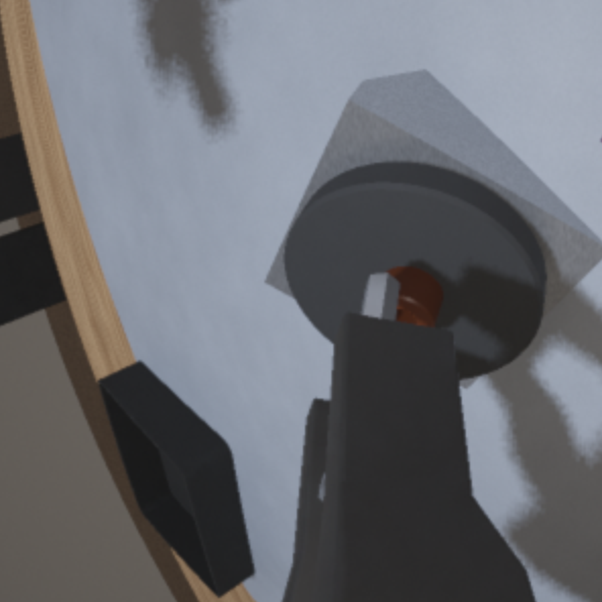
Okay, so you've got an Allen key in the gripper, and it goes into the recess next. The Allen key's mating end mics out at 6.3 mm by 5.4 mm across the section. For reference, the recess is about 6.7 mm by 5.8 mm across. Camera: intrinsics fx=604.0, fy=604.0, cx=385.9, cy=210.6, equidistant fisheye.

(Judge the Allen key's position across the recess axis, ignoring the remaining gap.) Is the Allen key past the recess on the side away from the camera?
No

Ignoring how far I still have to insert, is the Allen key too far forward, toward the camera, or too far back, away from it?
It's too far forward.

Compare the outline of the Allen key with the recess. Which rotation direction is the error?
Counterclockwise

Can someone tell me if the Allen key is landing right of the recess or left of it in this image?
It's landing left of it.

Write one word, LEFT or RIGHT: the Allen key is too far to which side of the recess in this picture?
LEFT

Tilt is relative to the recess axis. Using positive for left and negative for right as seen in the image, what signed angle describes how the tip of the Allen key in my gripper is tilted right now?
10°
